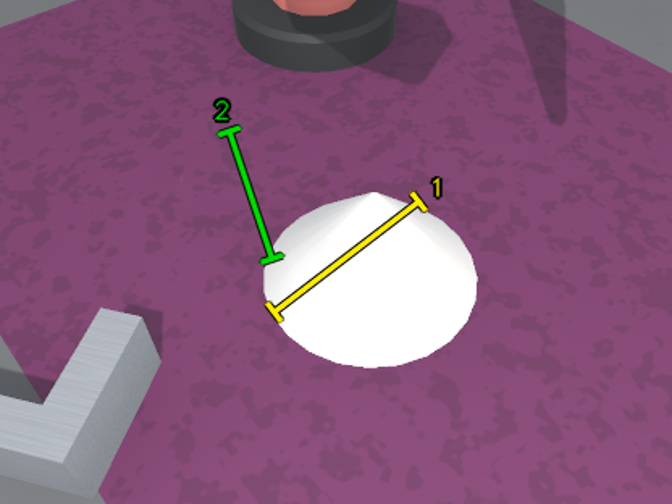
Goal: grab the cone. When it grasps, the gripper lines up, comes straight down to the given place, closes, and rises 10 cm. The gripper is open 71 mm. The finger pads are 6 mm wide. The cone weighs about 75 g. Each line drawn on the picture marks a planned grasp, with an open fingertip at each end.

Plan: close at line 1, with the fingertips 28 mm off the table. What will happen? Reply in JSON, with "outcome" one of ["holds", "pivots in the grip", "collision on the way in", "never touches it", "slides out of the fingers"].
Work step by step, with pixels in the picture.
Open fingertips: (274, 312) and (418, 201)
Way in: clear.
The fingers overlap it by 17 mm from their tips.
They meet a corner or a slope.
That's too steep for friction to hold.
Answer: {"outcome": "slides out of the fingers"}
